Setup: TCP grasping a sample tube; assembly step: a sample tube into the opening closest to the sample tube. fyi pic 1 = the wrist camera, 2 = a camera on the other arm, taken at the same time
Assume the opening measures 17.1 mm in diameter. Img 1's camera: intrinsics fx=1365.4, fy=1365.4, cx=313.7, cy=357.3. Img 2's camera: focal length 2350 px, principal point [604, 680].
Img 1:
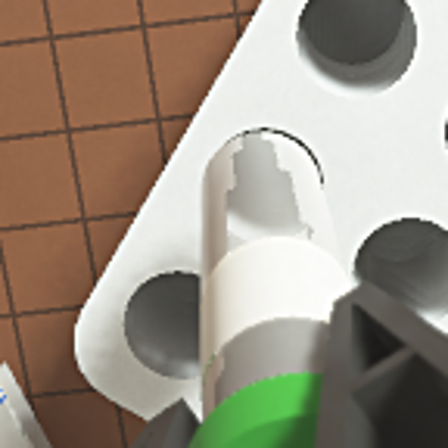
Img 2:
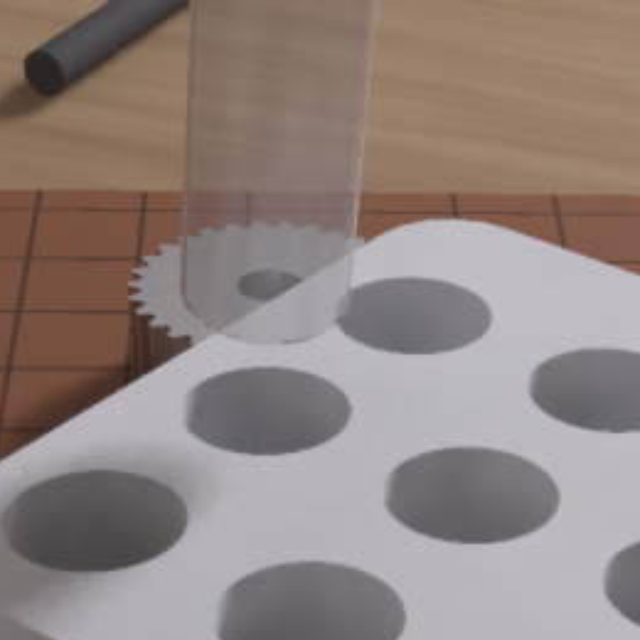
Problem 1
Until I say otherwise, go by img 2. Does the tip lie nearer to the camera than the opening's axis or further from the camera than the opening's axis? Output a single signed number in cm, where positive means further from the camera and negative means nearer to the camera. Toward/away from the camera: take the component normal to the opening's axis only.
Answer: +0.20

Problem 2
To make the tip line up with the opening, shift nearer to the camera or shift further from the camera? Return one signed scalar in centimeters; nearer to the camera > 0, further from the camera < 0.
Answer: +0.20

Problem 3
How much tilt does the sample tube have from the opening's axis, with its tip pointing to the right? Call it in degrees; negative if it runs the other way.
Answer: -4

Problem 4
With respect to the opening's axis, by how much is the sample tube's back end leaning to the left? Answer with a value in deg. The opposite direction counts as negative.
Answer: -4

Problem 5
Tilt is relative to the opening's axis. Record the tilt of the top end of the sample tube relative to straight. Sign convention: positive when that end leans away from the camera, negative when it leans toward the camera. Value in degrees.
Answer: -6°

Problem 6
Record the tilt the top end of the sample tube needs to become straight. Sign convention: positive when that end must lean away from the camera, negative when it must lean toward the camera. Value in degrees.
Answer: 6°
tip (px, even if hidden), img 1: [260, 188]
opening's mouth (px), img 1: [265, 186]
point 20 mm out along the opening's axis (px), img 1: [258, 217]
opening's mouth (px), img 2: [265, 409]
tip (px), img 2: [264, 300]
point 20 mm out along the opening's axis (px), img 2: [260, 228]
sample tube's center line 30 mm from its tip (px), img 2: [282, 20]
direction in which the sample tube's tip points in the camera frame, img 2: [-0.15, 0.73, 0.67]
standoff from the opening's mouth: 1.12 cm
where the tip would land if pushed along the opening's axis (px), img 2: [267, 399]
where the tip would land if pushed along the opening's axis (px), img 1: [264, 172]

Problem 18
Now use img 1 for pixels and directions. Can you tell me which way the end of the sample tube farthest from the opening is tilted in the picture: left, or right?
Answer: Right
